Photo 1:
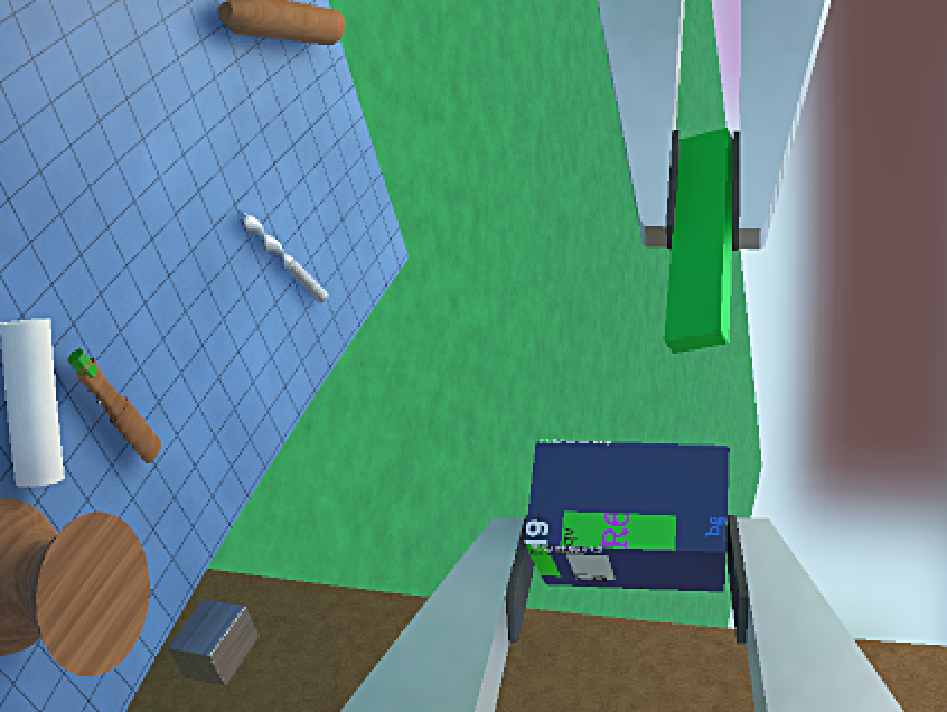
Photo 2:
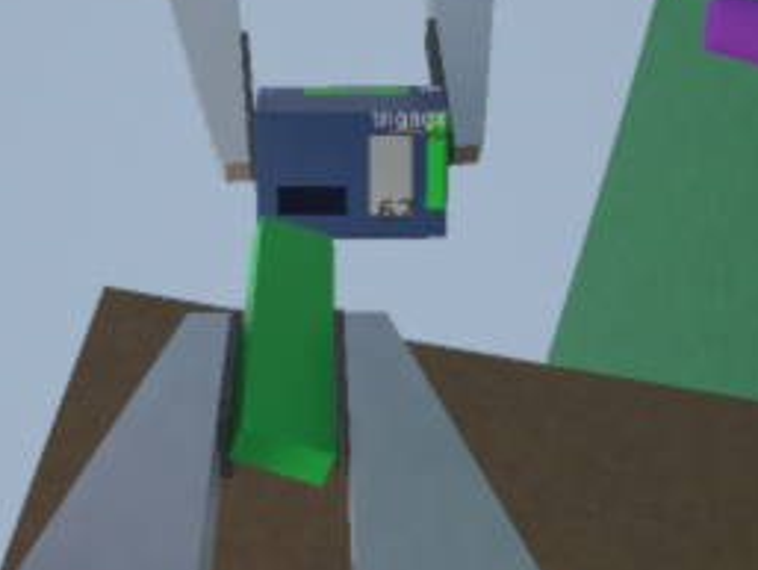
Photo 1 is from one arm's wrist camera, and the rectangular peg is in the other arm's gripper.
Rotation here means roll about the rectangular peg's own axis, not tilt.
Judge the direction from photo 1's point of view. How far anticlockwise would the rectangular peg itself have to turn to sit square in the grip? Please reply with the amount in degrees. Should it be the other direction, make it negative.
-20
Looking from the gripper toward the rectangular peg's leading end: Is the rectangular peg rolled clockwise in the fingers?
yes
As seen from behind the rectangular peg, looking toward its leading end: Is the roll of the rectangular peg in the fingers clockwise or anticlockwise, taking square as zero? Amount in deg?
20 degrees clockwise
